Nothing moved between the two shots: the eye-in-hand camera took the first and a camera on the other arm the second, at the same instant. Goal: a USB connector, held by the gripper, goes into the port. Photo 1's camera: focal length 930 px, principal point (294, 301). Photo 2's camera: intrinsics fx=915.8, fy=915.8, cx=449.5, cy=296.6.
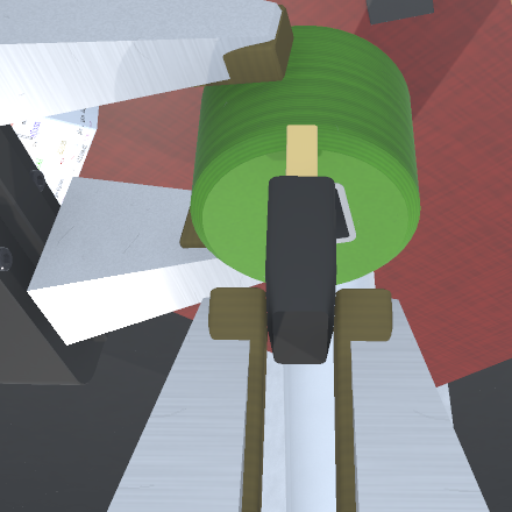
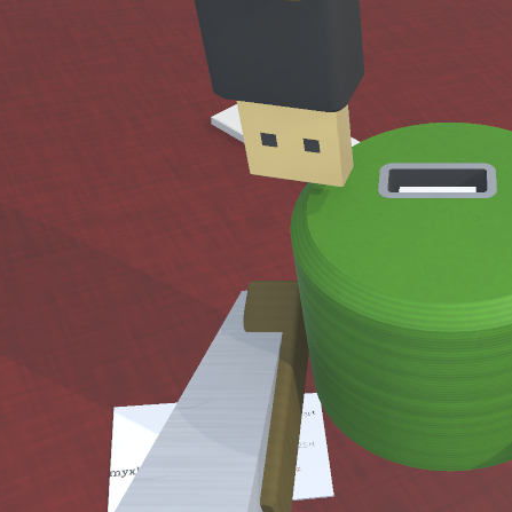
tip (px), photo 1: (301, 153)
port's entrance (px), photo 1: (329, 215)
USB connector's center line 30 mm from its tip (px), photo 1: (300, 311)
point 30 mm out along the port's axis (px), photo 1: (331, 364)
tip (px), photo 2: (302, 171)
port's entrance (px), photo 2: (437, 180)
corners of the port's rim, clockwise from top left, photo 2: (389, 168), (486, 168), (487, 192), (387, 192)
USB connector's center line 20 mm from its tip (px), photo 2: (281, 20)
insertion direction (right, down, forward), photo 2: [0.00, 0.71, 0.70]
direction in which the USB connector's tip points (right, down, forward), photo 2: [0.00, 0.71, 0.70]
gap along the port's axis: 2.2 mm
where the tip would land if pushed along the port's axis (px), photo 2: (304, 185)
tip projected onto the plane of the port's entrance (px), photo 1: (302, 144)
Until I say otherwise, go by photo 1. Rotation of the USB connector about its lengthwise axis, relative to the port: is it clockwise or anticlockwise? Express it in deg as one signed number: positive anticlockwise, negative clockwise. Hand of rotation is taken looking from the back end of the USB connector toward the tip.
-13
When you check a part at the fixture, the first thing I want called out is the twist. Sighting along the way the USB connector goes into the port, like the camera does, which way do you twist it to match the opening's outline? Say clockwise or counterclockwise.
counterclockwise
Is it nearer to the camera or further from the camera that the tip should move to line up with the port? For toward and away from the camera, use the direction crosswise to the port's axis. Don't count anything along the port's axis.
further
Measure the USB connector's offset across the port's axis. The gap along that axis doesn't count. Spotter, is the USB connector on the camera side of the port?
Yes
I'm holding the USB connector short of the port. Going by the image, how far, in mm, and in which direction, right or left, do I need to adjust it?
4.3 mm, right
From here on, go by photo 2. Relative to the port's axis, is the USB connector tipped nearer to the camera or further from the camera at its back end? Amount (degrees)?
0°
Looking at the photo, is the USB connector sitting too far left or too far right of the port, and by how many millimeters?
Too far left, 16.6 mm
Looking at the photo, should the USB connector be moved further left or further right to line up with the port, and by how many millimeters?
Further right, 16.6 mm
